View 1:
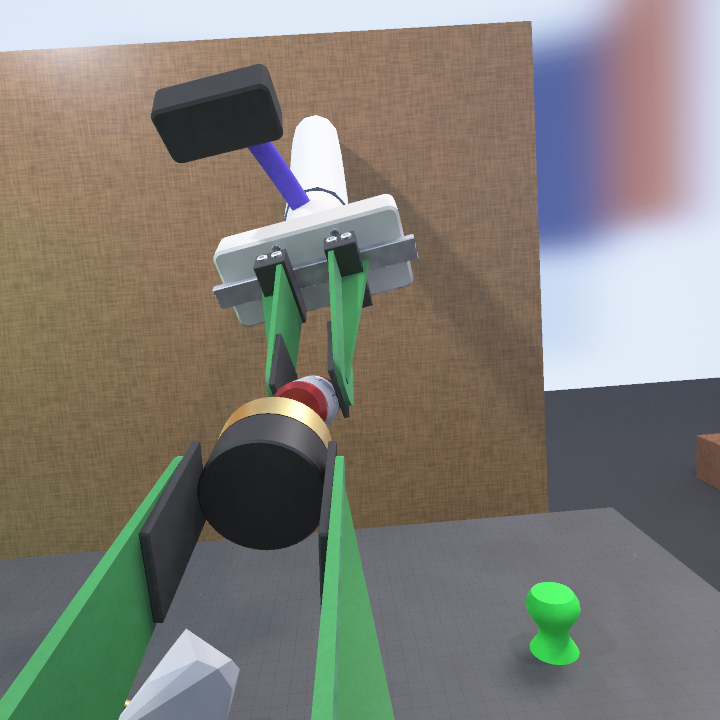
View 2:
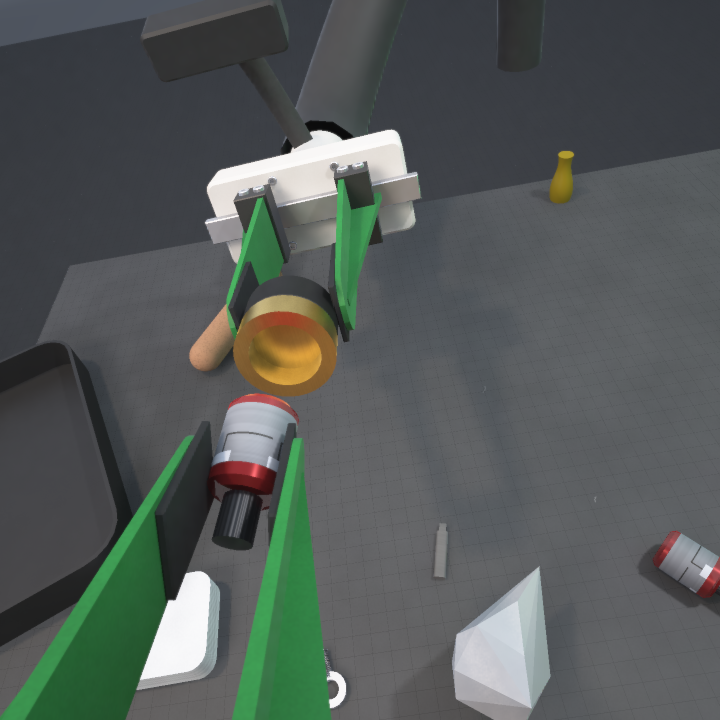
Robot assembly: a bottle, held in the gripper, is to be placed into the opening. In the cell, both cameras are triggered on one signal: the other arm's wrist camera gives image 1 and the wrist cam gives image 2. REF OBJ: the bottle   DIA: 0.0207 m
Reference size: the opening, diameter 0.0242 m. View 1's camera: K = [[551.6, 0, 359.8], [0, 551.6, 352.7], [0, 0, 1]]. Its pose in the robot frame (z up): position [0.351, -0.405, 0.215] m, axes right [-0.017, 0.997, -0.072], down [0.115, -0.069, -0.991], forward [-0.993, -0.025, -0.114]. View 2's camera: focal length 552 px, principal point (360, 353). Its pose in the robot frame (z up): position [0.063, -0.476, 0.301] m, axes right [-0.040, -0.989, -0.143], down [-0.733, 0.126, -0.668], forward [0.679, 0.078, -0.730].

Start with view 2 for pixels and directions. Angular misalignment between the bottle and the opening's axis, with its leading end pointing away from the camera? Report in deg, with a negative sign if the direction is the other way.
-19

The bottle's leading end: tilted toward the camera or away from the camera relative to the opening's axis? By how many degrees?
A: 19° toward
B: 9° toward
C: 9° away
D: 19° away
A

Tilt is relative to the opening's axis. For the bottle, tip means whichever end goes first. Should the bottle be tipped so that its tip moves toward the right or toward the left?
Its tip should move toward the left.
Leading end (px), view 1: (296, 411)
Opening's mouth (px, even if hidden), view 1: (276, 447)
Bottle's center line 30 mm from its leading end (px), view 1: (318, 399)
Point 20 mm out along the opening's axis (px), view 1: (285, 418)
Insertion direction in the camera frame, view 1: [0.00, 0.34, -0.94]
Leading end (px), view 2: (265, 409)
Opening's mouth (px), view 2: (285, 356)
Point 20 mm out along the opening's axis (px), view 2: (278, 393)
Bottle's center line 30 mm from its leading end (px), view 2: (241, 506)
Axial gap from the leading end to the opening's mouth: 26.2 mm
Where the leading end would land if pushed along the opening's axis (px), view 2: (276, 359)
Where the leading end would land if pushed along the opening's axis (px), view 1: (287, 449)
